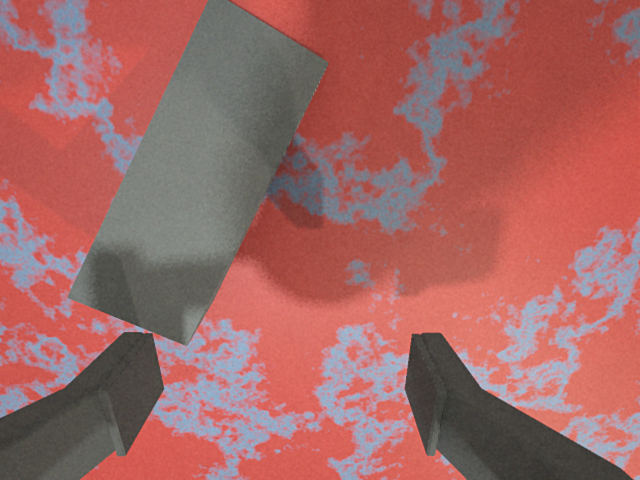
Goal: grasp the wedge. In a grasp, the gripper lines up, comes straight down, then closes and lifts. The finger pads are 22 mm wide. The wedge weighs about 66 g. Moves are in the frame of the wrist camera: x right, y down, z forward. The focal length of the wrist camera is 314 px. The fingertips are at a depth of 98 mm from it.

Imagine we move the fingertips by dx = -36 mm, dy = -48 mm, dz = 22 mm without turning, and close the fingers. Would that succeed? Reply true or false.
true

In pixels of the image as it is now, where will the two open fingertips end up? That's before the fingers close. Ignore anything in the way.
(94, 213) and (296, 214)

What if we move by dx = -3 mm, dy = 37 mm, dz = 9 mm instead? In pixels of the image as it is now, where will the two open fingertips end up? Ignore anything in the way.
(164, 461) and (390, 460)
